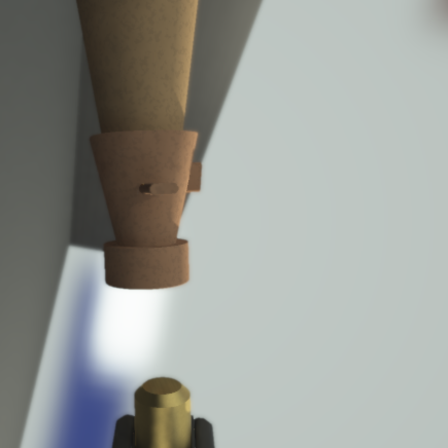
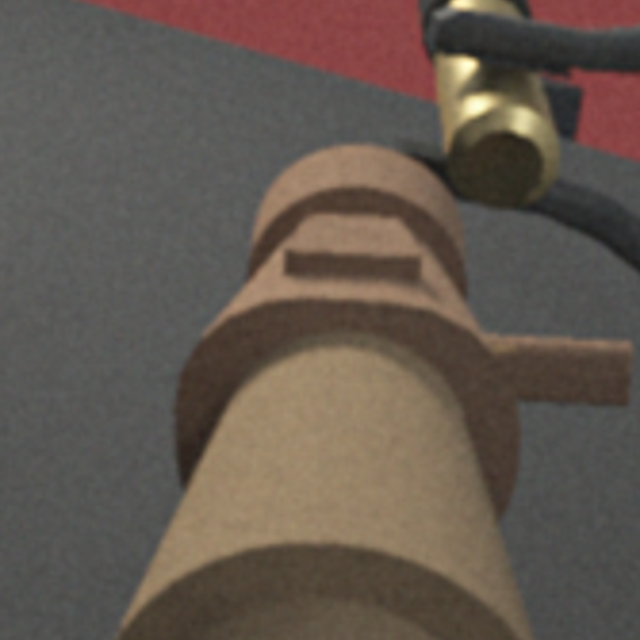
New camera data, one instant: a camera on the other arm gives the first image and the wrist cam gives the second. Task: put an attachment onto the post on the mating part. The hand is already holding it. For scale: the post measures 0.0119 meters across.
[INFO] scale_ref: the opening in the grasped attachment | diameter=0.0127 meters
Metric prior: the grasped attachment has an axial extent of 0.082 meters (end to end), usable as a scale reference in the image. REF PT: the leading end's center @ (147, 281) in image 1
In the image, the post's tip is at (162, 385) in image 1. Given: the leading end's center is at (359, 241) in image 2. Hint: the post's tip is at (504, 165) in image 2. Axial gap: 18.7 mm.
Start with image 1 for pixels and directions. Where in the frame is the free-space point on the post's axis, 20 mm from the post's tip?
(160, 292)
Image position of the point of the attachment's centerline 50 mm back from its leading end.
(139, 63)
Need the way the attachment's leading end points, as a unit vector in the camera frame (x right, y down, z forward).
[0.03, 1.00, 0.08]
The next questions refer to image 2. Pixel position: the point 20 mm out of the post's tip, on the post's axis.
(521, 251)
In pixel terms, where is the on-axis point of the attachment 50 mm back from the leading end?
(335, 572)
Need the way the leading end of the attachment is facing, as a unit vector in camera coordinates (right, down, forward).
[0.09, -0.28, 0.96]
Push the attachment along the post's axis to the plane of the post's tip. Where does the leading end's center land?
(358, 161)
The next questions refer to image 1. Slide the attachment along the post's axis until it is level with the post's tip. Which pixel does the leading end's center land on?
(148, 357)
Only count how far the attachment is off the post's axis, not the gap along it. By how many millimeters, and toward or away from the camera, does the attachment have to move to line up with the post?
14.9 mm toward the camera.
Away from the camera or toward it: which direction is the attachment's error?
Away from the camera.
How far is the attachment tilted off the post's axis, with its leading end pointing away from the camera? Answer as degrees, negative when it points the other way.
-1.8
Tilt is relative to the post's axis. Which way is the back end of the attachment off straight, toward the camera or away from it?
Away from the camera, by 1.8°.
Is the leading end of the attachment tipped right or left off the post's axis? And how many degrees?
Right, 0.9°
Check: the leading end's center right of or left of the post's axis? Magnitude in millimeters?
Left, 2.8 mm
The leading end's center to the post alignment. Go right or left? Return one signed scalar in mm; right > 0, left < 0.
2.8
